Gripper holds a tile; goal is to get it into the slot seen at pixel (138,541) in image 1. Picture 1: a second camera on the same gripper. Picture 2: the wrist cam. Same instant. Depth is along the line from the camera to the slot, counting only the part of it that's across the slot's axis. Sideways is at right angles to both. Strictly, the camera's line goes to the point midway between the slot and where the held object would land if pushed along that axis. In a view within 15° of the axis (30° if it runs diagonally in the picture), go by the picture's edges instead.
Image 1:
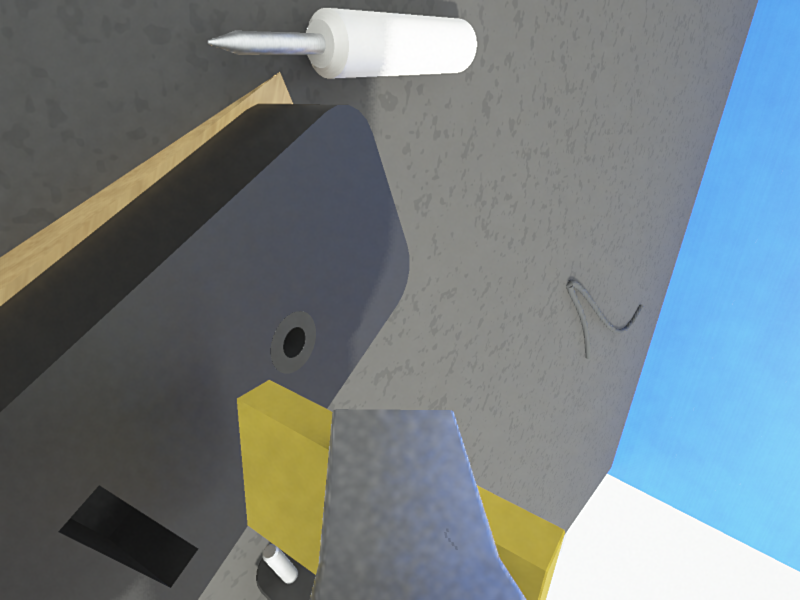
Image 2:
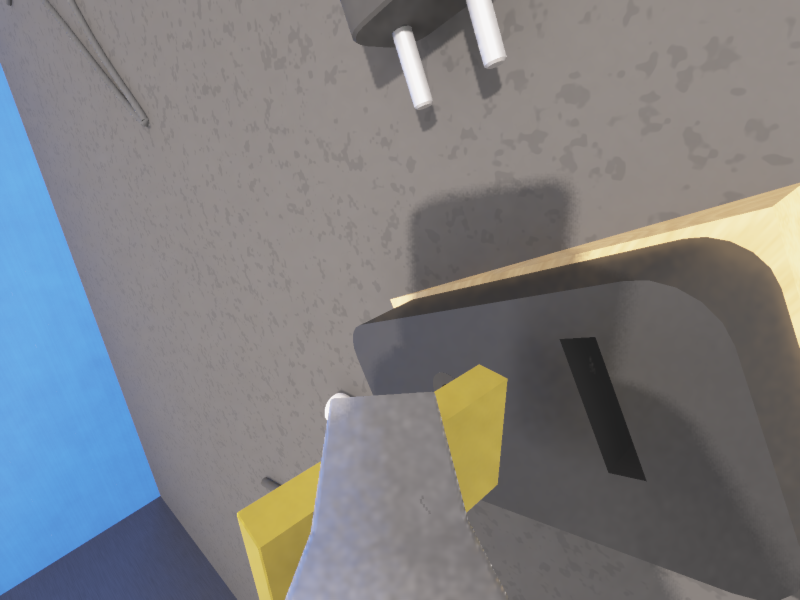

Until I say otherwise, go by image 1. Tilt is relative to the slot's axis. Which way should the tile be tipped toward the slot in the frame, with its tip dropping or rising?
dropping
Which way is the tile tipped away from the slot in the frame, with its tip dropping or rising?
rising
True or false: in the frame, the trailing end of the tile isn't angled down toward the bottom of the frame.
False
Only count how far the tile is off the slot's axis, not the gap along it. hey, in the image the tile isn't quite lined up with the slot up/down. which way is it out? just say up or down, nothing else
up
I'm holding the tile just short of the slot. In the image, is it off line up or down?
up
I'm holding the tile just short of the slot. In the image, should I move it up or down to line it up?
down
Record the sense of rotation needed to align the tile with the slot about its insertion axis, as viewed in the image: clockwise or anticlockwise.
anticlockwise
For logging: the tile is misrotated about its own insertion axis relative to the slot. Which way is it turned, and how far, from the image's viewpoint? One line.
clockwise 27 degrees
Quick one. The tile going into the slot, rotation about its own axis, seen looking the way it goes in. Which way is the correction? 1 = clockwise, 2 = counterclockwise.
2
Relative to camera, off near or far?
Far
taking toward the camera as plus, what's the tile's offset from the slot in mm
-0.7 mm
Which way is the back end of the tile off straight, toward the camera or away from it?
Away from the camera, by 3°.
